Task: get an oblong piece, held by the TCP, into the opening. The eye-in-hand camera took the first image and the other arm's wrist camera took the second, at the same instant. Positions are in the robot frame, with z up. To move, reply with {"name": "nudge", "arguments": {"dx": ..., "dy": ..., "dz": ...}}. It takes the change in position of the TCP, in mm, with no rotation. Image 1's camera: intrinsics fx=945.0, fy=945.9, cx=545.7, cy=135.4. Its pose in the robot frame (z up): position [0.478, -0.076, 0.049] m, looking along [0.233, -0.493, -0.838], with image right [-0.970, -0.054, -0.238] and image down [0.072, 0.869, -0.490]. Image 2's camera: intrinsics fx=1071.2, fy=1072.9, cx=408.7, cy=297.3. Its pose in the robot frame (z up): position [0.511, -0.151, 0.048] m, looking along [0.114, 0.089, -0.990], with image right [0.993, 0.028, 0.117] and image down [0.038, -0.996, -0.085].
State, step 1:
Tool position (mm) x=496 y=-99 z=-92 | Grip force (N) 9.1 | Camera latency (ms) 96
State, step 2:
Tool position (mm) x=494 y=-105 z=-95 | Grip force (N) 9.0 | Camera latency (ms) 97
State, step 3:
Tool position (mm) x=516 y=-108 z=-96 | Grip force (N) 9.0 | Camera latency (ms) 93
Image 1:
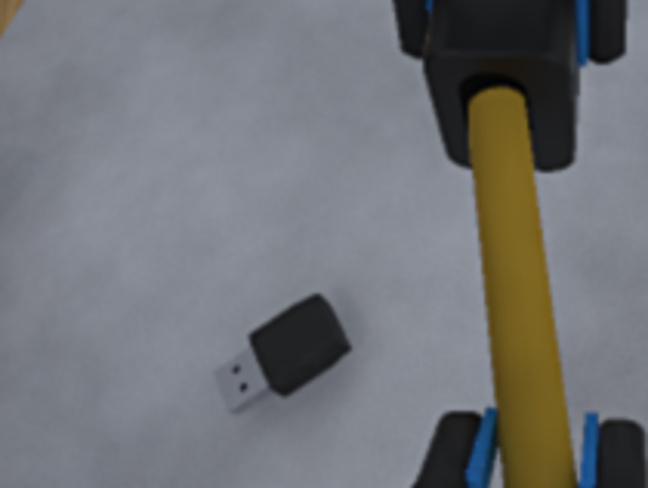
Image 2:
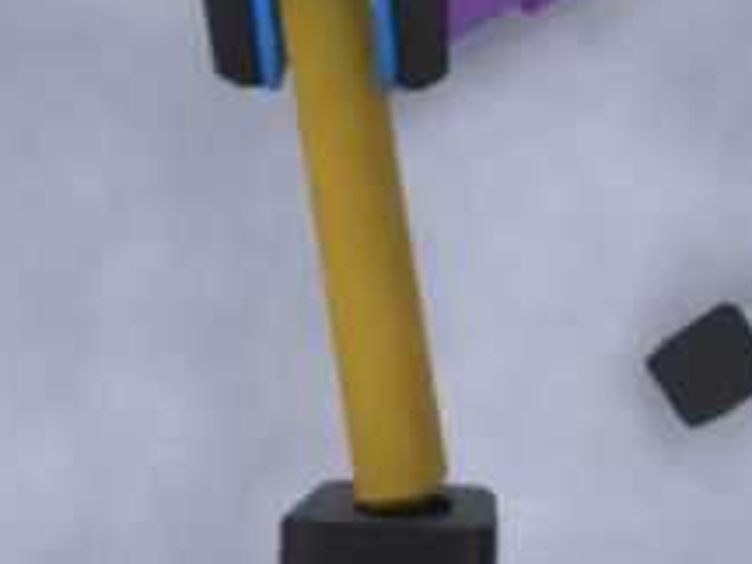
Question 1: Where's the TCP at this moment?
x=516 y=-108 z=-96
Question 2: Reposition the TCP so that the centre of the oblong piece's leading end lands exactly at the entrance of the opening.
{"name": "nudge", "arguments": {"dx": 0, "dy": -1, "dz": 1}}
